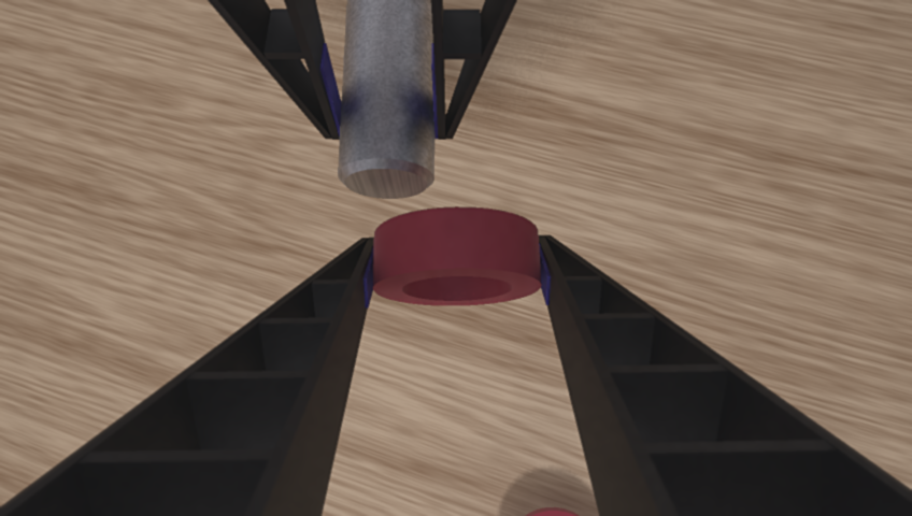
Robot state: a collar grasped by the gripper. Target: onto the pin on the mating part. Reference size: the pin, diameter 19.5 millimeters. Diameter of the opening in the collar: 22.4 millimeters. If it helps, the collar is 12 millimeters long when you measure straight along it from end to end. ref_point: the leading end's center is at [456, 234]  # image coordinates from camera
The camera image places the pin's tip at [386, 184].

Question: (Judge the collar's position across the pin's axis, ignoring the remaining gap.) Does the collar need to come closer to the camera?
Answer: Yes.

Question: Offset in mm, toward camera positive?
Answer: -5.4 mm

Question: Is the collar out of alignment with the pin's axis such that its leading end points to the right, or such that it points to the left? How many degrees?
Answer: left, 1°

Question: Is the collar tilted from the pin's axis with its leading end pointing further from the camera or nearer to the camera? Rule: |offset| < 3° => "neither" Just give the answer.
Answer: neither

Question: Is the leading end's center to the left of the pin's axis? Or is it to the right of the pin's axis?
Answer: right
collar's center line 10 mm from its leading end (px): [457, 281]
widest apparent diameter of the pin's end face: 82 px
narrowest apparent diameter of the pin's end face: 30 px
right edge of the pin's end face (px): [427, 185]
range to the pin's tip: 12.9 cm
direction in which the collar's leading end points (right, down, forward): [-0.02, -0.96, 0.28]
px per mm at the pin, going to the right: 5.0
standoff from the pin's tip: 8.7 mm
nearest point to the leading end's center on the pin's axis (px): [385, 225]
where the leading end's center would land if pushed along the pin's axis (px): [456, 195]
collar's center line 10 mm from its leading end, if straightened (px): [456, 281]
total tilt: 1°
